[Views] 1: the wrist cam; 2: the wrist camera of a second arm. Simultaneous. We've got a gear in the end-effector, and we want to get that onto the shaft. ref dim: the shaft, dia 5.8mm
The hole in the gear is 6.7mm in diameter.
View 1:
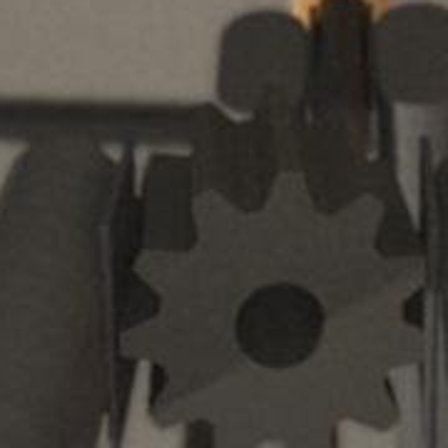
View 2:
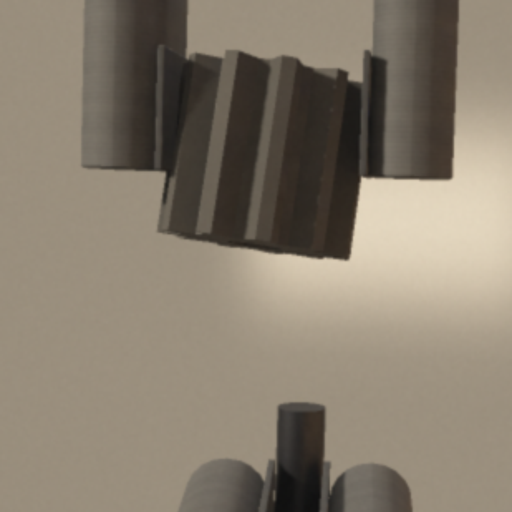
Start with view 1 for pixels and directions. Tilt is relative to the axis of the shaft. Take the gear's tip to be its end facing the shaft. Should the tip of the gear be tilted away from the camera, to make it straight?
No
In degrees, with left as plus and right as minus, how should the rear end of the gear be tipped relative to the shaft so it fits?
+5°
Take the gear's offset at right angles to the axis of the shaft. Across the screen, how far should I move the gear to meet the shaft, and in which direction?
6.3 mm to the right
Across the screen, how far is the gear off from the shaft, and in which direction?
6.3 mm to the left
